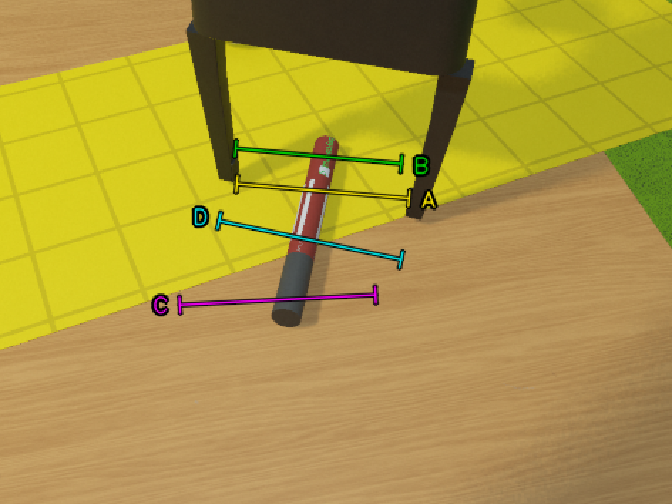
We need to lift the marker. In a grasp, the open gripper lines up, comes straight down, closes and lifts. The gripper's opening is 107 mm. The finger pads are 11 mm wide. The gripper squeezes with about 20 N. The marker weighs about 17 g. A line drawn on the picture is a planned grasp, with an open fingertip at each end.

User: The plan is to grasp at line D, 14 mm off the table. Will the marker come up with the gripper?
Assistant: No.
